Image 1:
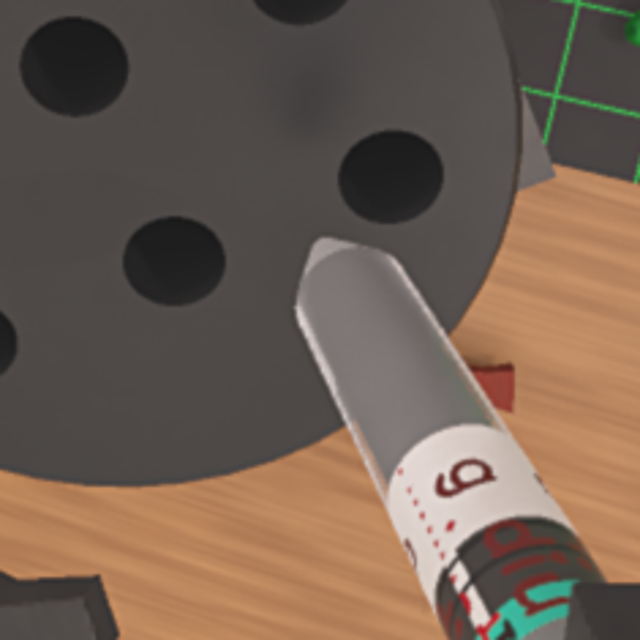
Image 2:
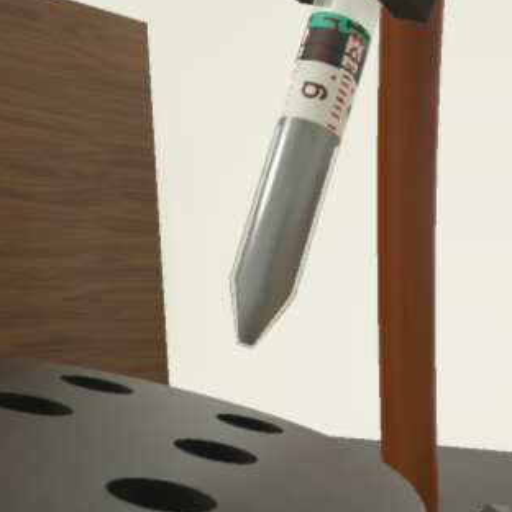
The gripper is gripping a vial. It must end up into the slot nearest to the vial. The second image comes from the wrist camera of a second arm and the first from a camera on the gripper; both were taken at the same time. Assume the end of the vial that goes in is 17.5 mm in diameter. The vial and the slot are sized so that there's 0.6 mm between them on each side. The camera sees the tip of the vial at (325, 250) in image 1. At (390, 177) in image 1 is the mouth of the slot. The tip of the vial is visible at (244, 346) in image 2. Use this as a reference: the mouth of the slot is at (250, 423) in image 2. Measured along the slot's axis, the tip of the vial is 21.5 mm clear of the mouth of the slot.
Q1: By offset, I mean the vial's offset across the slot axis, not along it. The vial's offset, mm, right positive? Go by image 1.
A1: -14 mm
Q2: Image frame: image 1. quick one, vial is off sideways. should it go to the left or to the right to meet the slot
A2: to the right
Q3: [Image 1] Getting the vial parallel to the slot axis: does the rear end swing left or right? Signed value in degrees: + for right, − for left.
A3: -10
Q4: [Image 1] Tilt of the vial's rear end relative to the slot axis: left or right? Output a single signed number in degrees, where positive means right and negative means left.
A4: 10
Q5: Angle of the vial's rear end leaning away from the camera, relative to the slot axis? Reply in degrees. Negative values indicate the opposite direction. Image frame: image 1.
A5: -1
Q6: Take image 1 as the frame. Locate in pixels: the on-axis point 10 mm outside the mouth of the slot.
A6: (399, 206)
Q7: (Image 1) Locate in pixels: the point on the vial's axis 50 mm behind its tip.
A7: (430, 439)
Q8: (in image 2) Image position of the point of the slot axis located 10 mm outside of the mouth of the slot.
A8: (259, 388)
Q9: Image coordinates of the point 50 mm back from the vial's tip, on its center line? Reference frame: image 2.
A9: (299, 166)
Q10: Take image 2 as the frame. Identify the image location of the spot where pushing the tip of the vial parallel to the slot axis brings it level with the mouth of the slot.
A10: (223, 426)
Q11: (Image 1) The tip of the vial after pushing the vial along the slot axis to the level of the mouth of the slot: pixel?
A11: (312, 184)
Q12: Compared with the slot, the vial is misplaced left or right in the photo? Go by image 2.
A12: Left
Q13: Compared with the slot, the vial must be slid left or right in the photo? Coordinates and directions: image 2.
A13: Right
